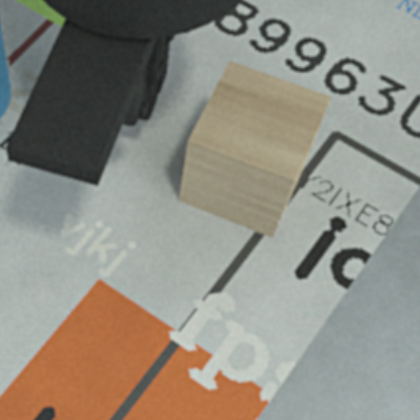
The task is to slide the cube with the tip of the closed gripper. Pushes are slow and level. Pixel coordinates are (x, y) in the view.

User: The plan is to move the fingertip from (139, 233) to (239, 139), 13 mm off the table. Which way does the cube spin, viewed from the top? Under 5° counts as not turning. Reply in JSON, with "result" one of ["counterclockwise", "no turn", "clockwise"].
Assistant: {"result": "clockwise"}
